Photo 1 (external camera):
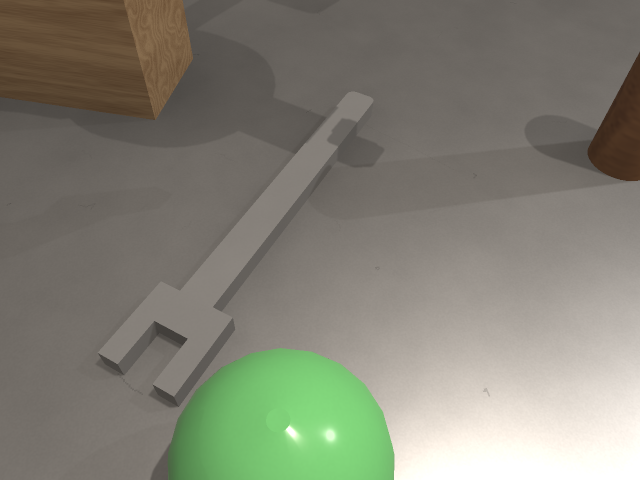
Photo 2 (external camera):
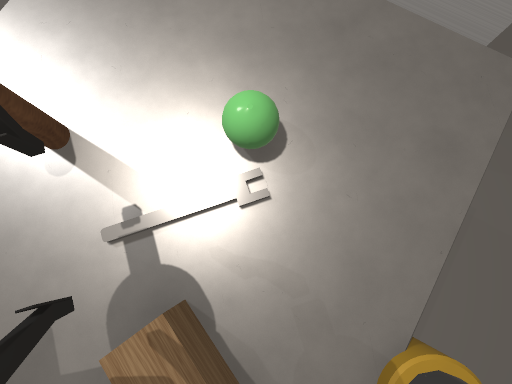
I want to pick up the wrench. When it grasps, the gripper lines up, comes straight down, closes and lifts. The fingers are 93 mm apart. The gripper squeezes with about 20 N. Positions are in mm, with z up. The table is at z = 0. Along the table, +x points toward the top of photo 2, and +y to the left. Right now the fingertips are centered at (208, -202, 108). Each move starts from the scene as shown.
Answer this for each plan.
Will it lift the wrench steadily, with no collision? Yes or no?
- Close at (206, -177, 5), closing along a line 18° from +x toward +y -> No
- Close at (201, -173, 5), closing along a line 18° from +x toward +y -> No
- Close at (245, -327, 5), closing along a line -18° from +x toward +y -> No
